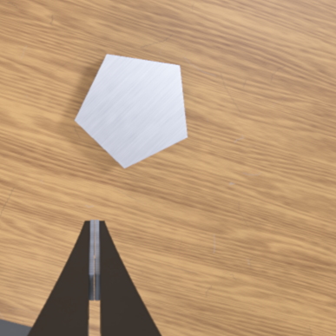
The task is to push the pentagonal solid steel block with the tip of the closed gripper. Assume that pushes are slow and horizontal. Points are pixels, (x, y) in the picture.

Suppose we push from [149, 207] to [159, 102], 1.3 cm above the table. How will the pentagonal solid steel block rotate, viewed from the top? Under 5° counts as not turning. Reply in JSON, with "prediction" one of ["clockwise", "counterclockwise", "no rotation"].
{"prediction": "counterclockwise"}
